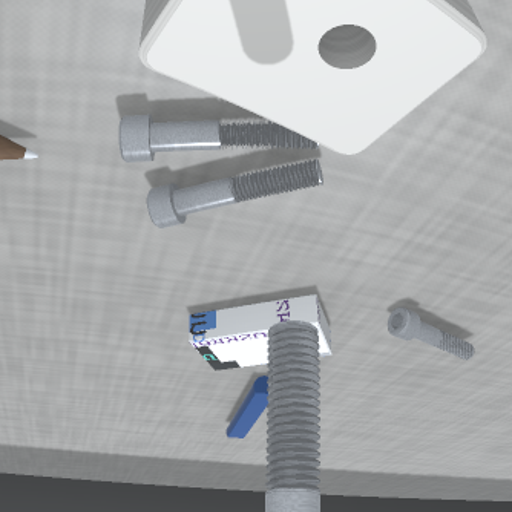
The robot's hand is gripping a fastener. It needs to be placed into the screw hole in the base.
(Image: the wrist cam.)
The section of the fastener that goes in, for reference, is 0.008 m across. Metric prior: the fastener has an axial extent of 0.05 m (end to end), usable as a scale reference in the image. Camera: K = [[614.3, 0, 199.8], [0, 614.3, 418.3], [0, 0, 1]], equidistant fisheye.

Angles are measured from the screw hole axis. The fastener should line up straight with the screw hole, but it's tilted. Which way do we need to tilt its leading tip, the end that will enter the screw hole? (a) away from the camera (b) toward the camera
a

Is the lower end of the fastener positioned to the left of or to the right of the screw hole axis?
Left

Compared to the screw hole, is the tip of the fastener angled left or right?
Right.

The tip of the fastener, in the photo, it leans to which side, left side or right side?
right

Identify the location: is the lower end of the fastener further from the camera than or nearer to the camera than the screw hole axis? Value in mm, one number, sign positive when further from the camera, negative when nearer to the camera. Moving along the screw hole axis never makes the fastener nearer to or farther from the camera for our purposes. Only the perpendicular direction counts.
21

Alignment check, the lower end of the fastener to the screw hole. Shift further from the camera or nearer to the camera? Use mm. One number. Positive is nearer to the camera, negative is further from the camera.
21
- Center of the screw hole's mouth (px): (347, 47)
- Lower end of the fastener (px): (293, 330)
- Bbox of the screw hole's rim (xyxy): [318, 24, 376, 69]
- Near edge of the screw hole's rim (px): (345, 24)
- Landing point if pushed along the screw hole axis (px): (279, 142)
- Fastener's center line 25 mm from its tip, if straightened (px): (300, 492)
